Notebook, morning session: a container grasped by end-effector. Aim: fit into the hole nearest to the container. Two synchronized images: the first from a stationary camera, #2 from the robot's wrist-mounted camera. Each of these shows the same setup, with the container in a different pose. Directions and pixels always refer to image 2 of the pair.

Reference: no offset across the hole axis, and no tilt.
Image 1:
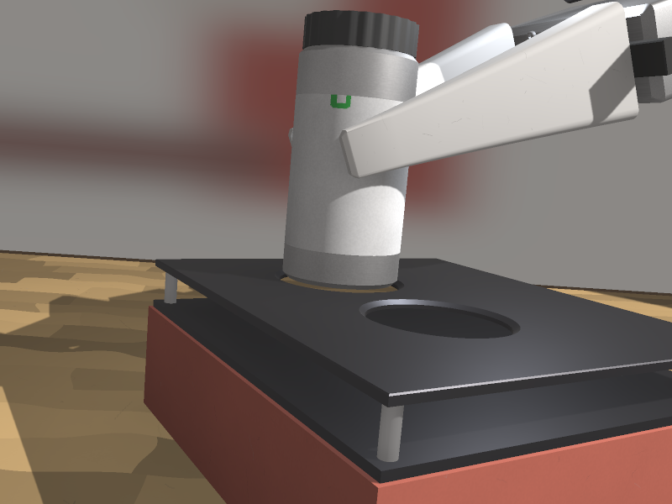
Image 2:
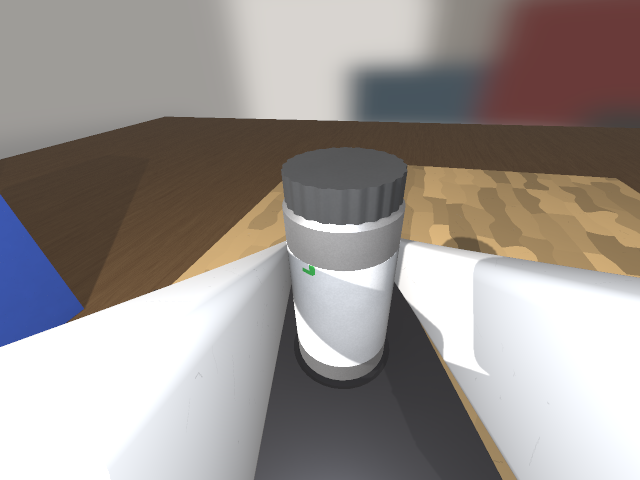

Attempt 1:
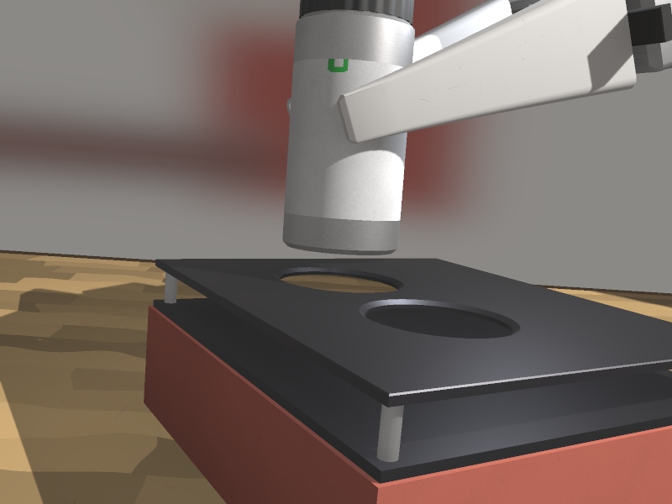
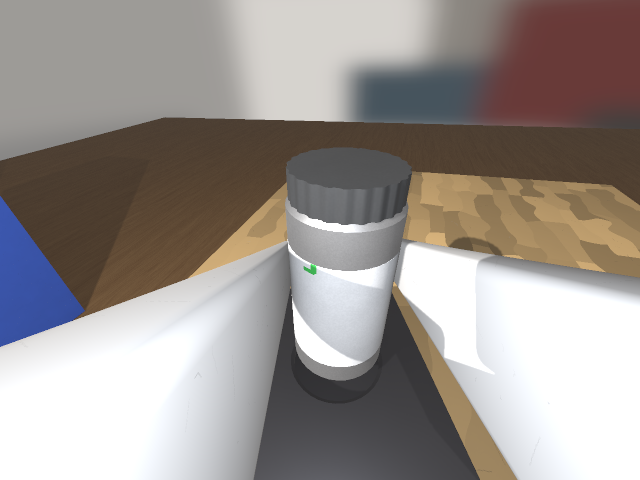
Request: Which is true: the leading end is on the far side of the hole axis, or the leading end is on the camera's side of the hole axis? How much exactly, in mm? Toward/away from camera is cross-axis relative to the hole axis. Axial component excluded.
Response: far side, 0.7 mm
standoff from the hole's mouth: 12.4 mm

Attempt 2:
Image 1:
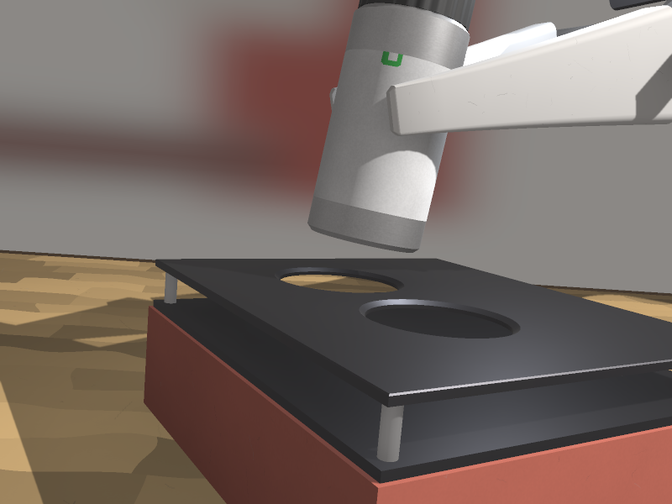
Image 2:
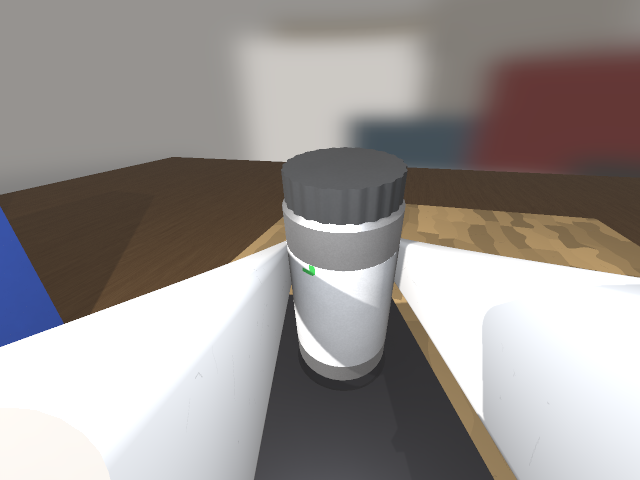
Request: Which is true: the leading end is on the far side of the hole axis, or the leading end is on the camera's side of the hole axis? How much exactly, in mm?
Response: camera's side, 8.3 mm
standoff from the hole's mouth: 16.3 mm

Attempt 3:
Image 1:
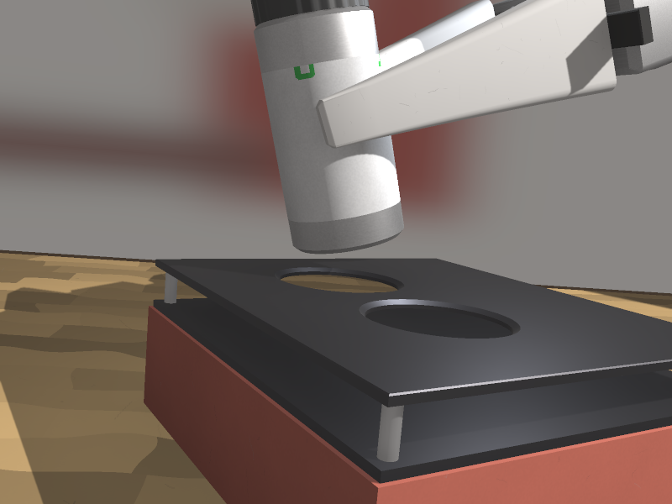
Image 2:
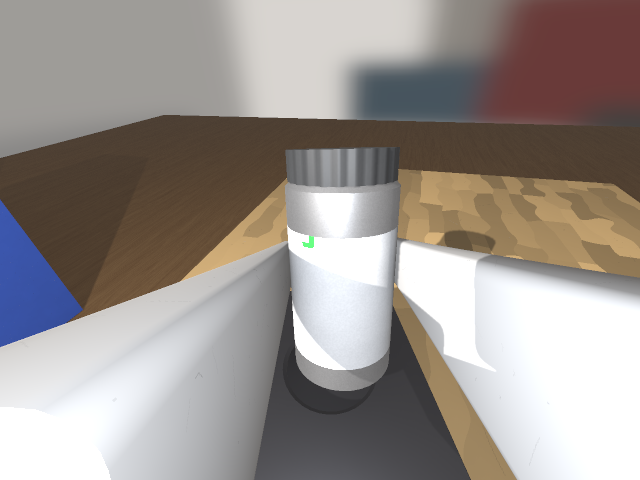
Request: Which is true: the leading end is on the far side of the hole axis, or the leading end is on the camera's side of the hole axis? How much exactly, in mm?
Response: camera's side, 5.3 mm
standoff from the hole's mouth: 15.6 mm

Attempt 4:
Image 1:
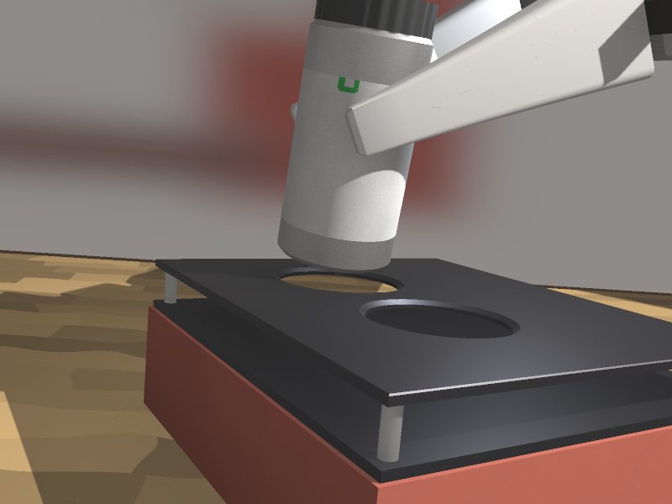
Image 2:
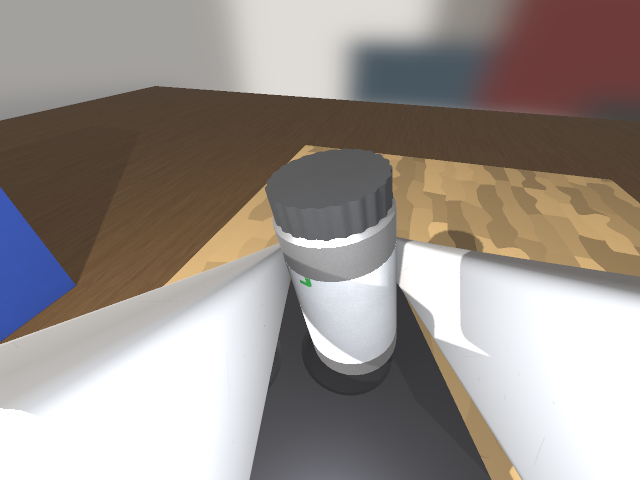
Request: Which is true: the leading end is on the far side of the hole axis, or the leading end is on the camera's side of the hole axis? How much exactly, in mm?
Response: far side, 2.7 mm
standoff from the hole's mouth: 9.5 mm

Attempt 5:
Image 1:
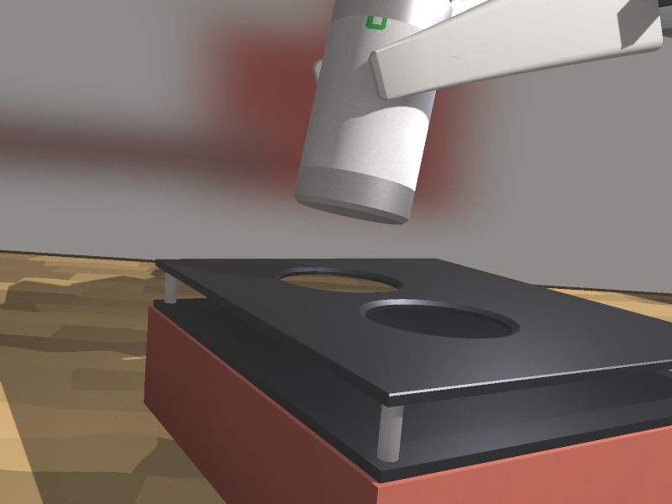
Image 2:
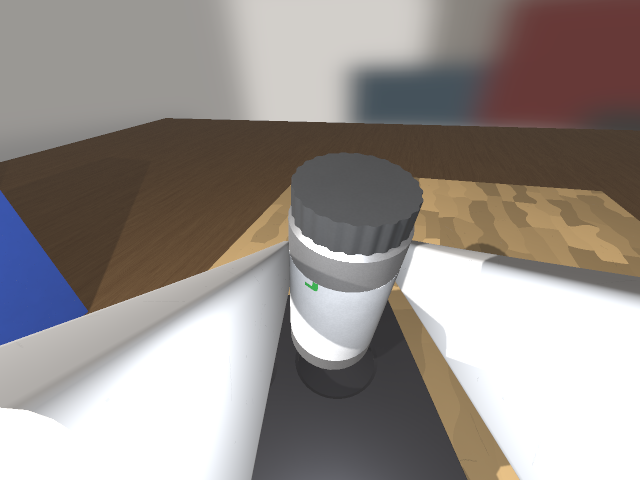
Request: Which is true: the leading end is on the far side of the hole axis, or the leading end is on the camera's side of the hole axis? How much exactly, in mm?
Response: camera's side, 0.7 mm
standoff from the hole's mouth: 27.2 mm
